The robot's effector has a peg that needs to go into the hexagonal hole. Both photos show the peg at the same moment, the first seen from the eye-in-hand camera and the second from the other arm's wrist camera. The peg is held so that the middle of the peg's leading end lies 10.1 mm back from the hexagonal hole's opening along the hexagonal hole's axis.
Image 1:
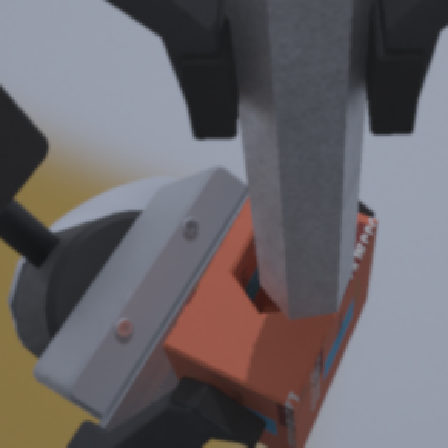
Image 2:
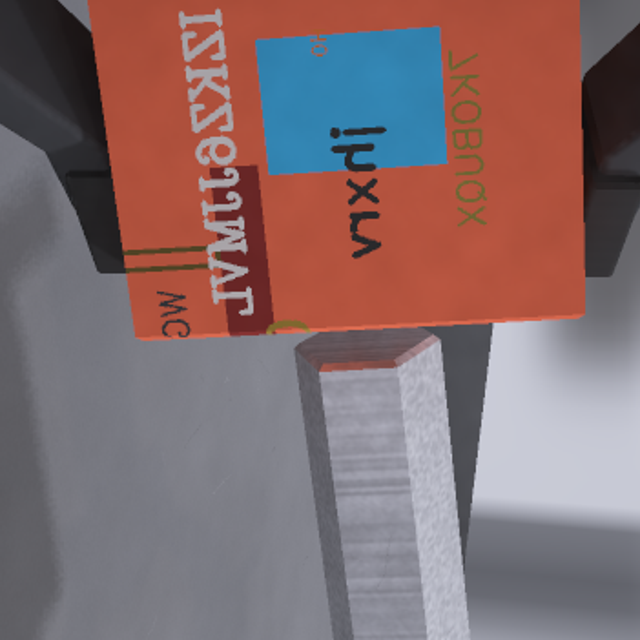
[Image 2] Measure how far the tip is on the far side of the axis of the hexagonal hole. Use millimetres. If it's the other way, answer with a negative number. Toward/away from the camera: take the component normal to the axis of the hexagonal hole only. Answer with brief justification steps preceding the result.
Image 2: tip at (365, 338), hexagonal hole at (389, 282)
Image 1: tip at (307, 279), hexagonal hole at (282, 267)
Let g be the gap along the axis, d the offset away from image 2's camera, and s the offset to the right in image 2
s ≈ -3.4 mm
In image 2 it looks 6.9 mm out along the axis: 0.95 g - 0.31 d - 0.01 s = 6.9
In image 1 it looks 4.9 mm across the axis (right is positive): 0.82 d + 0.57 s = 4.9
Solving: g = 9.9 mm, d = 8.3 mm
=> 8.3
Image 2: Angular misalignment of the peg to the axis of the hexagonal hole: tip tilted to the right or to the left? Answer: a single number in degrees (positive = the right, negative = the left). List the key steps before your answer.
Tip at (365, 338)
30 mm back along its center line: (390, 546)
If it were straight, that would be at (382, 544)
The difference has a component of 7.9 px to the right
At about 7.35 px/mm, that's 7.9 / 7.35 = 1.1 mm
Its rear end leans asin(1.1 / 30) = 2° that way, so its tip points to the left
=> -2
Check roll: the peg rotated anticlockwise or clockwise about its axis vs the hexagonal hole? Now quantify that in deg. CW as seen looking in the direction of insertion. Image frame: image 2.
4 deg anticlockwise
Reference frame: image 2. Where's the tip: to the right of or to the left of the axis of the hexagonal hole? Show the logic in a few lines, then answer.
Tip at (365, 338), hexagonal hole at (389, 282)
Gap along the axis ≈ 10.1 mm
Pushed straight in, it lands at (359, 264)
Its miss has a component of 28.3 px to the left
Scale that way ≈ 8.23 px/mm
Offset = 28.3 / 8.23 = 3.4 mm
=> left
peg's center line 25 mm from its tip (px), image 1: (305, 216)
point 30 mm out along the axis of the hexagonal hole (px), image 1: (276, 200)
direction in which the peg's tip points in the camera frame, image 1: [0.00, 0.66, 0.76]
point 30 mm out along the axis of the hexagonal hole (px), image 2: (406, 511)
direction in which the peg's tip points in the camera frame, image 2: [-0.11, -0.97, -0.21]
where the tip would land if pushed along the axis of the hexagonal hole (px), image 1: (307, 298)
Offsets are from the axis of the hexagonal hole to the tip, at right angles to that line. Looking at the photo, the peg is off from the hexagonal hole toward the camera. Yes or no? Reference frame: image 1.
Yes
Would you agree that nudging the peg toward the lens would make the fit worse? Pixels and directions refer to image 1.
Yes
